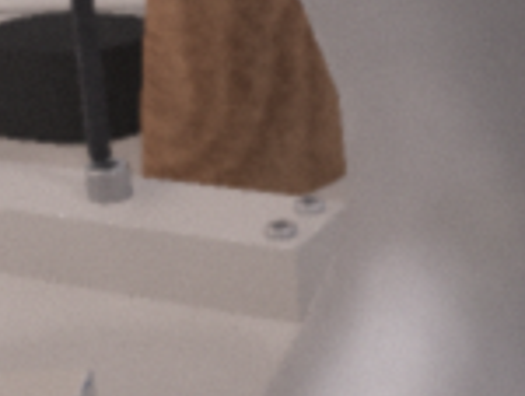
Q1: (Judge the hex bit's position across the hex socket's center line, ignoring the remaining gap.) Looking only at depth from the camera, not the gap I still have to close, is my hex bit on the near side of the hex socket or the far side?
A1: It's on the far side.
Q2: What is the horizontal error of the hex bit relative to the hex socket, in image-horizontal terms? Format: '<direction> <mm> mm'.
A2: left 1.1 mm
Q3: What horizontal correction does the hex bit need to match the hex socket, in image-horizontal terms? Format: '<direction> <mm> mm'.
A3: right 1.1 mm
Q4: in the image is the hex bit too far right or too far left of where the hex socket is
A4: too far left
